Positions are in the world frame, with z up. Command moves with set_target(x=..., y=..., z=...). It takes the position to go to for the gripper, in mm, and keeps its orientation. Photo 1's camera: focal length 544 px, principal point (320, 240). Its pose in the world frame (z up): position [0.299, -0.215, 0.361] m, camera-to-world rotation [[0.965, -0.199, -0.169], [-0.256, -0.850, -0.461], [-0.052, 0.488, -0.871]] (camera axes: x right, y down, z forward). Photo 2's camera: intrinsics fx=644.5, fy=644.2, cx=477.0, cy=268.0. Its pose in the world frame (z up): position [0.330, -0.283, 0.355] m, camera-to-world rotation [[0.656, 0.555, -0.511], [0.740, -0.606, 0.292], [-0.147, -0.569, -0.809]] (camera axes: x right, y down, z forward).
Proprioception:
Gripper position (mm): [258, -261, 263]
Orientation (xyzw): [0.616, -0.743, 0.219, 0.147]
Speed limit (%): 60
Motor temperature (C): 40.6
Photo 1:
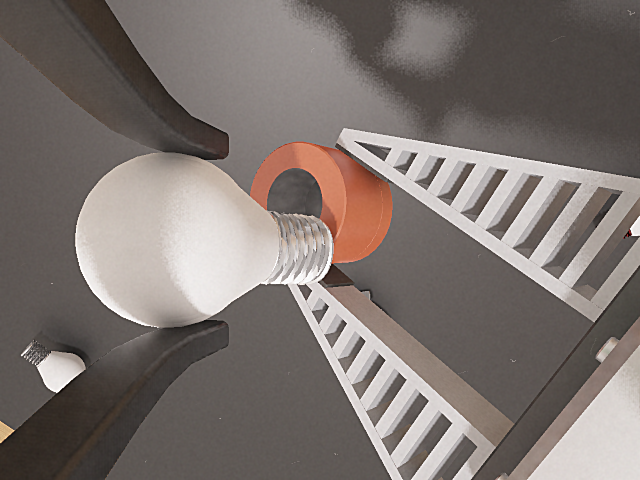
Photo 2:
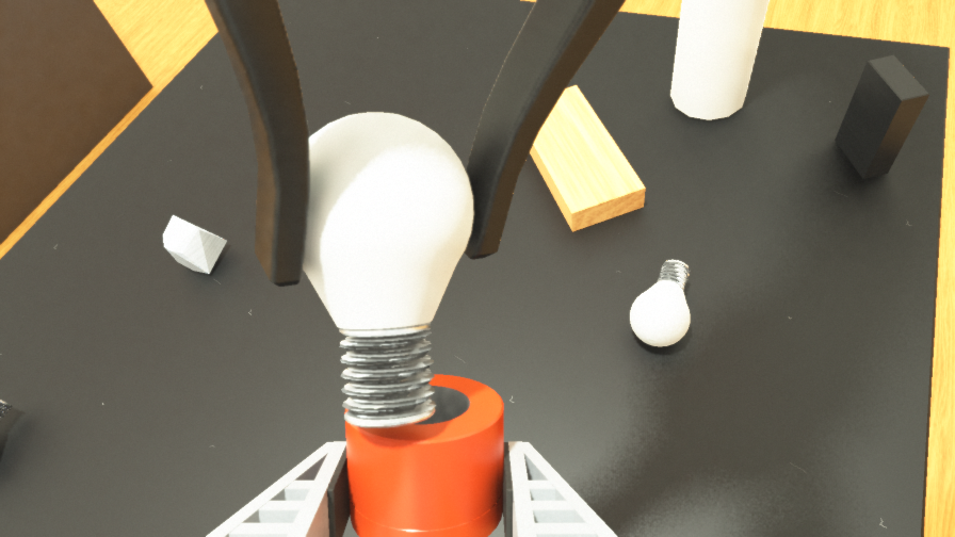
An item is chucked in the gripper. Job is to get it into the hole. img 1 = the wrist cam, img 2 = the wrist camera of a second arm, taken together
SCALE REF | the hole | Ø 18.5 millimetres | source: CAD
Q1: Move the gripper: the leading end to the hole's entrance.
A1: set_target(x=254, y=-253, z=250)
